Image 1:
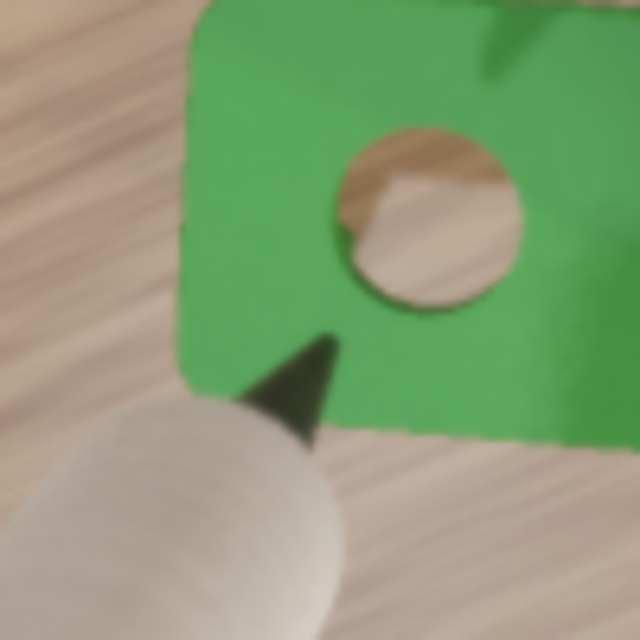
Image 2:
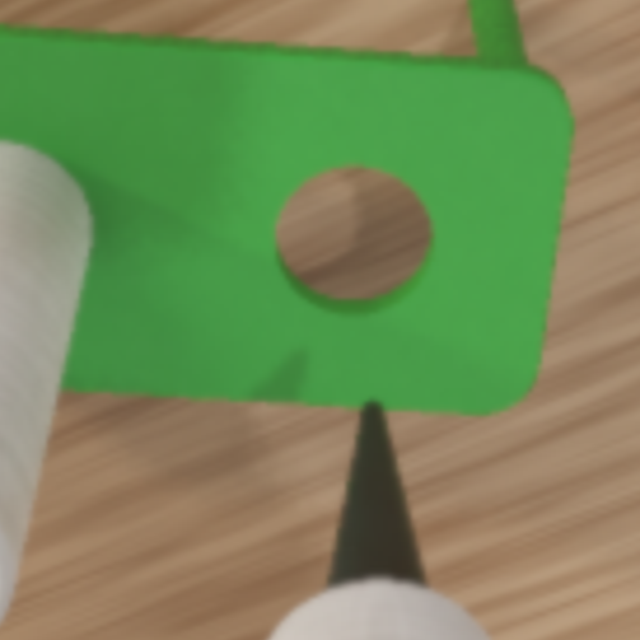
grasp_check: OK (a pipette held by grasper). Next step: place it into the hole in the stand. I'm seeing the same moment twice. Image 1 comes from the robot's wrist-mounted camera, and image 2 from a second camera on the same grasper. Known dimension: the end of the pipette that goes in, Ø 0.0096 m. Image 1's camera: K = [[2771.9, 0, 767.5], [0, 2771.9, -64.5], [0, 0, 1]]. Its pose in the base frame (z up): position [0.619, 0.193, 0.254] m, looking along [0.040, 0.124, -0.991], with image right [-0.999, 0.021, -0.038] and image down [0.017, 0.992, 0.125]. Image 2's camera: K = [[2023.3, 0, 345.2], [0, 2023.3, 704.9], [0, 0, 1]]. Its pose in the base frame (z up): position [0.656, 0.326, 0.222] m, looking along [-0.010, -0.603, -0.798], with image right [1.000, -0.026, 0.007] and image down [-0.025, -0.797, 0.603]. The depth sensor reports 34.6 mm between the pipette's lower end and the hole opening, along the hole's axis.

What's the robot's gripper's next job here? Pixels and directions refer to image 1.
It's lined up and straight, so guide it straight in.
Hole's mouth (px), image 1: (425, 221)
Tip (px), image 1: (327, 346)
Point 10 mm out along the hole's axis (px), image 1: (404, 251)
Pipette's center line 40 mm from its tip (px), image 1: (185, 552)
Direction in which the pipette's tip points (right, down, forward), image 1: [0.03, -0.13, 0.99]
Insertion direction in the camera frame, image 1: [0.04, -0.13, 0.99]
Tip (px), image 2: (372, 410)
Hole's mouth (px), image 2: (354, 242)
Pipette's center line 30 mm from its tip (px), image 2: (377, 612)
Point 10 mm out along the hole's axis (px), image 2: (355, 287)
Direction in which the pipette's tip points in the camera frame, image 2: [0.00, -0.60, 0.80]
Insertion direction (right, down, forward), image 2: [-0.01, -0.60, 0.80]
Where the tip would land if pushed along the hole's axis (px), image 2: (366, 236)
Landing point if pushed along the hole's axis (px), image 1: (411, 229)
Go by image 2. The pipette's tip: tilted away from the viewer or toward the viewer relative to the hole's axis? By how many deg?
0 degrees
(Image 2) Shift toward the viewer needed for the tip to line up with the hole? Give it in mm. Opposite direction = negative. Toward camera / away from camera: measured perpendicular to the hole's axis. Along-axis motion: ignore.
-0.6
